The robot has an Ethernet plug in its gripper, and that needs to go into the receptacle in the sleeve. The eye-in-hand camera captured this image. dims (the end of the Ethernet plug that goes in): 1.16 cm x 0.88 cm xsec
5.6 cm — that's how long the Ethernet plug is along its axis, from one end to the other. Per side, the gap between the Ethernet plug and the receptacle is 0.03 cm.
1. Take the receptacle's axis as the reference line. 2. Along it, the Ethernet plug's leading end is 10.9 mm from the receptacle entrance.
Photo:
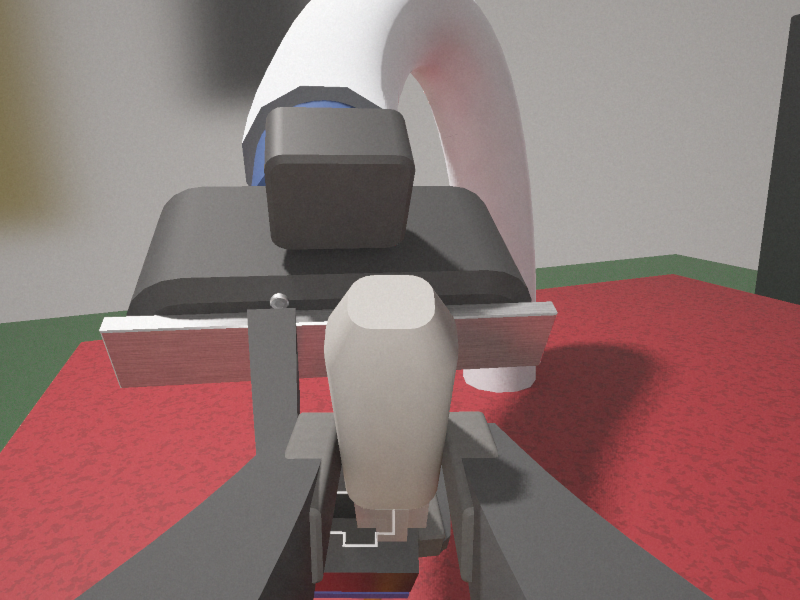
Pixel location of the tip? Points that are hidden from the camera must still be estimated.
[391, 508]
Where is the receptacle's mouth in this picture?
[360, 512]
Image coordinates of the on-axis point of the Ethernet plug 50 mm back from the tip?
[391, 337]
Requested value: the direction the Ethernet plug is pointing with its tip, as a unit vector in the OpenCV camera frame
[0.00, 0.65, 0.76]
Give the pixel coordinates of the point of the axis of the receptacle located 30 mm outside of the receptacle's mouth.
[367, 447]
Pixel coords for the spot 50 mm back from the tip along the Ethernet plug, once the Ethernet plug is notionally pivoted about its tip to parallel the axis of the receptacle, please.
[427, 349]
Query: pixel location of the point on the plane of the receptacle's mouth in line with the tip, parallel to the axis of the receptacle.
[387, 528]
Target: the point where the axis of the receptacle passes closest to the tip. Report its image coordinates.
[362, 492]
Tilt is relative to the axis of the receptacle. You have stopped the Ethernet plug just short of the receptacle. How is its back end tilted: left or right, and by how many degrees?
Left, 4°
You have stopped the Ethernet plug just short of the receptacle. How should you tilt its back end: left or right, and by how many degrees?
Right, 4°
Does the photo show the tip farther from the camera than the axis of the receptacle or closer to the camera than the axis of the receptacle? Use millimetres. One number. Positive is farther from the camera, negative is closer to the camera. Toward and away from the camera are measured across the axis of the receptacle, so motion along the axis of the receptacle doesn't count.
-2
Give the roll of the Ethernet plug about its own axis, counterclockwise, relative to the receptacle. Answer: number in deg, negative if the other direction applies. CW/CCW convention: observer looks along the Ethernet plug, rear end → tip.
0
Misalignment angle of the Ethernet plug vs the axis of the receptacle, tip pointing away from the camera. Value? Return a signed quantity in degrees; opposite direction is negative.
-1
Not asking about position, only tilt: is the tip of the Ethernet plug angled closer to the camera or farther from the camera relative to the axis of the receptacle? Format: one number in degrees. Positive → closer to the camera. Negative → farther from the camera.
1
